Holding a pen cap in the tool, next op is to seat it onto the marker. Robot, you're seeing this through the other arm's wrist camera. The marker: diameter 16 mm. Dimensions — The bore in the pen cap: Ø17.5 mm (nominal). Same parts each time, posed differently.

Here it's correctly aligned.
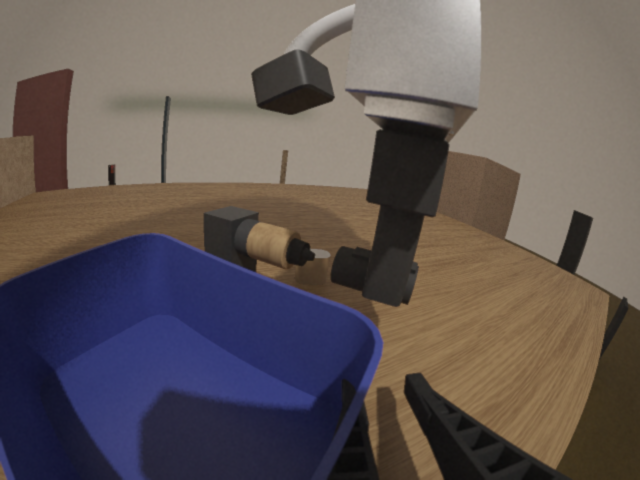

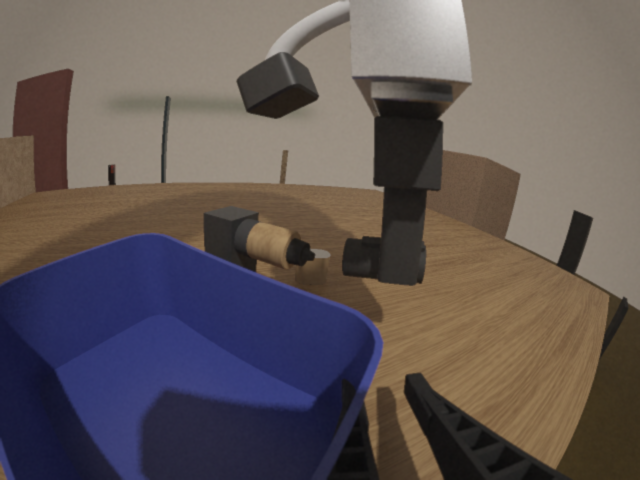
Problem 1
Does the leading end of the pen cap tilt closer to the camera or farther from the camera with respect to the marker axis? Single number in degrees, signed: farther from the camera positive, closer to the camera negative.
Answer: -3

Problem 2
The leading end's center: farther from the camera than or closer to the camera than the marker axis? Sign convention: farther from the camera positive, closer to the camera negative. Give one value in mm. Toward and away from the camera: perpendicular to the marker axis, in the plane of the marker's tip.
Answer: +1.9

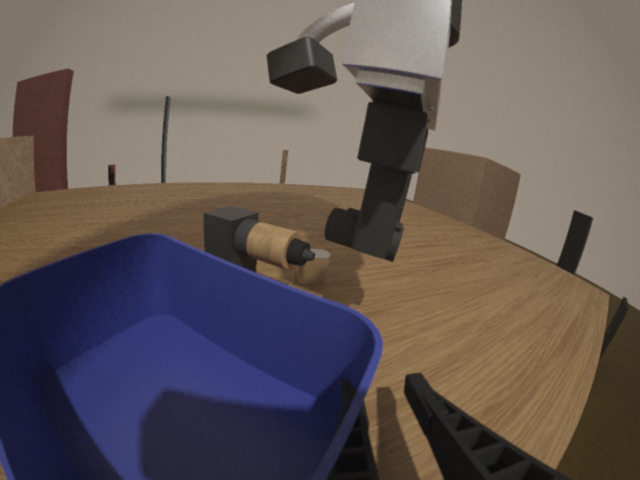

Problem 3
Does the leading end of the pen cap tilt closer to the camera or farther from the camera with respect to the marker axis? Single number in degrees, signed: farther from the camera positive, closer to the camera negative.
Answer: -1

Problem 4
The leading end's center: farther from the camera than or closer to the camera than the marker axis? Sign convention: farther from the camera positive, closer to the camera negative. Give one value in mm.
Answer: +13.1

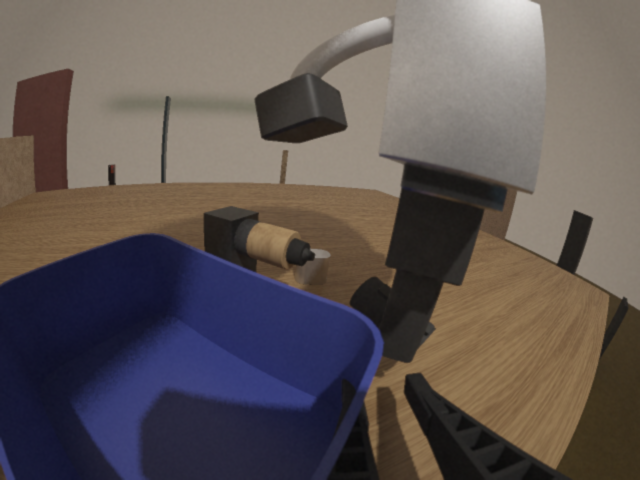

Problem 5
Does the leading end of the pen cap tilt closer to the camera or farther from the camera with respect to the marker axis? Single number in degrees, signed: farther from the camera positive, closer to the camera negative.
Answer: +13

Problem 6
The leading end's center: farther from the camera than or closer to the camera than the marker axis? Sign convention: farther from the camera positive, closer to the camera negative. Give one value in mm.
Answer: +2.3
